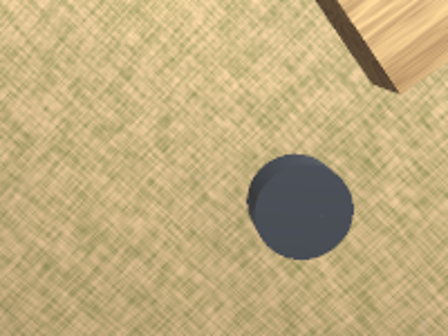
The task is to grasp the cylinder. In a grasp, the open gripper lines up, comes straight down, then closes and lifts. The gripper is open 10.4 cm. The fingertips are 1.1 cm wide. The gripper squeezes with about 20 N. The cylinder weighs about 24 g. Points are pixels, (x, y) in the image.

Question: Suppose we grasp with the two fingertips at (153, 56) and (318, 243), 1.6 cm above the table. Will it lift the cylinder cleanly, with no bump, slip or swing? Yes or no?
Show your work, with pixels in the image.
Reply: Way in: a finger hits the cylinder at (335, 238).
Answer: No
